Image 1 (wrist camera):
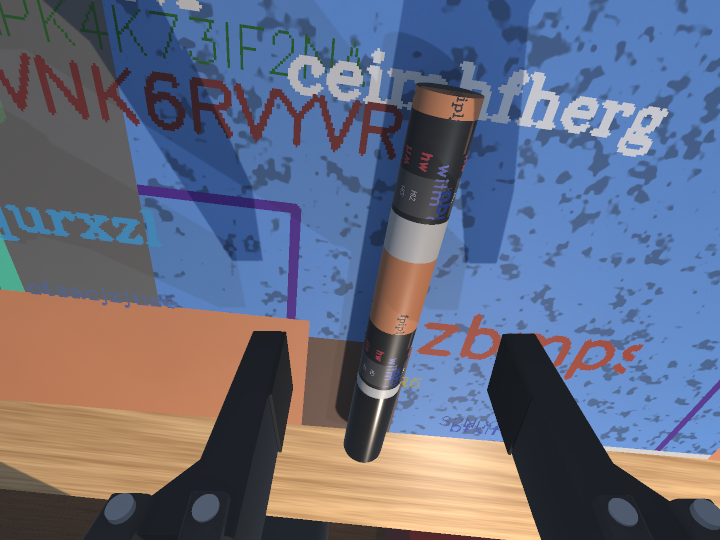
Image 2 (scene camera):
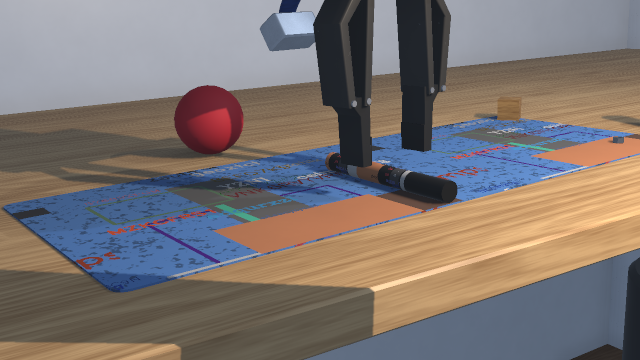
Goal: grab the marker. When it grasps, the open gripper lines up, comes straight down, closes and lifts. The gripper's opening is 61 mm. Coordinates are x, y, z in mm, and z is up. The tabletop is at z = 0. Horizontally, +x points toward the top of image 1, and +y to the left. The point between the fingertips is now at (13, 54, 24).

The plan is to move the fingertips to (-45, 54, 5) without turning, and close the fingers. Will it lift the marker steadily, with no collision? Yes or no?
Yes
